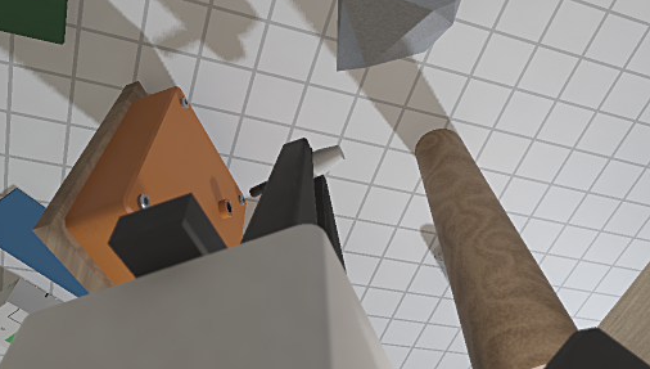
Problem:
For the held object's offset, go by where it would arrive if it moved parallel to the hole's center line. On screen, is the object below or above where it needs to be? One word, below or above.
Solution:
above
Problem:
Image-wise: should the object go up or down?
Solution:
Down
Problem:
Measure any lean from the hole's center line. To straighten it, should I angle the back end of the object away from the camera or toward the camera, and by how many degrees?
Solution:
Away from the camera, 4 degrees
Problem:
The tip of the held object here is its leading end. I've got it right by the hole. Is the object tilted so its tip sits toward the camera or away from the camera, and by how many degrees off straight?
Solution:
Tip away from the camera, 4°
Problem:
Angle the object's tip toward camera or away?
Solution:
toward
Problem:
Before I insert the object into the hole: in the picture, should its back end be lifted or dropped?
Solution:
Dropped
